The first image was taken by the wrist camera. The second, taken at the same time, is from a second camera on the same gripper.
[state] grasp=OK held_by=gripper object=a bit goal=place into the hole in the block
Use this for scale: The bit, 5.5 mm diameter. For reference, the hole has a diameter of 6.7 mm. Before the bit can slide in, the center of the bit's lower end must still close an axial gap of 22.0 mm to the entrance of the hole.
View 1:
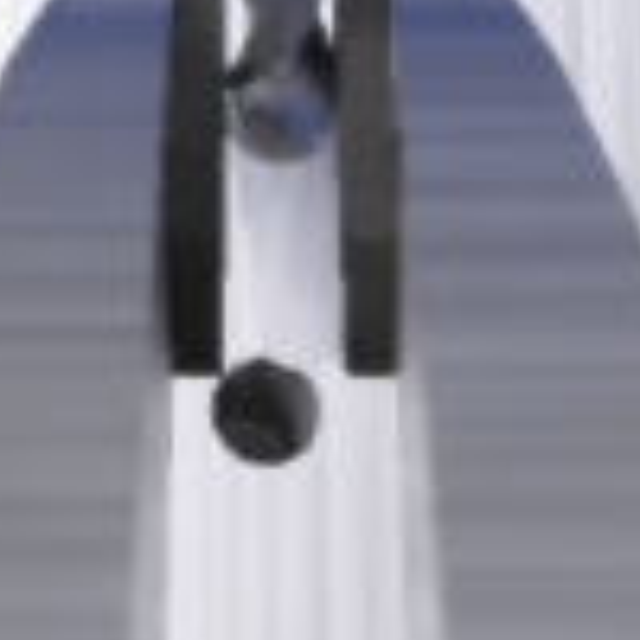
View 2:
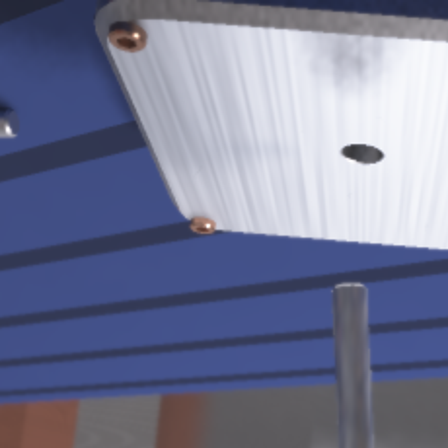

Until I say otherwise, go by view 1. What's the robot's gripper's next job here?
Tilt the bit's rear end 8° to the right and 6° toward the bottom of the picture, pivoting on its leading end. Then push it straight in.
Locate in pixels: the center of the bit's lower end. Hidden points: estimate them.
(303, 326)
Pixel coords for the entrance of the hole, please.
(266, 410)
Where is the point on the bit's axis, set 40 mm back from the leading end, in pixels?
(274, 31)
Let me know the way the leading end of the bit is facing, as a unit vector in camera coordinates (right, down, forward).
[0.05, 0.46, 0.89]
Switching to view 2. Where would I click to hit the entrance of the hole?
(362, 154)
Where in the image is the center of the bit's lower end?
(349, 286)
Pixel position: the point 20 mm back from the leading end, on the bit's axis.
(354, 413)
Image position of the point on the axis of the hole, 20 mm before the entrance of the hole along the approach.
(350, 274)
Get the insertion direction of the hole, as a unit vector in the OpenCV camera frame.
[0.09, -0.99, 0.14]
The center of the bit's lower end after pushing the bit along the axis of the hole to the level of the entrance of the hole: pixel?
(361, 154)
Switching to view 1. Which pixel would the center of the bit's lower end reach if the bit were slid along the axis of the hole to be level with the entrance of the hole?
(267, 412)
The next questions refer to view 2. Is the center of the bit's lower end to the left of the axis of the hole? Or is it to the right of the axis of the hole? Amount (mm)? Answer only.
0 mm
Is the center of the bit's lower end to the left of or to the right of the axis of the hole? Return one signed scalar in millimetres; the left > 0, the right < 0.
0
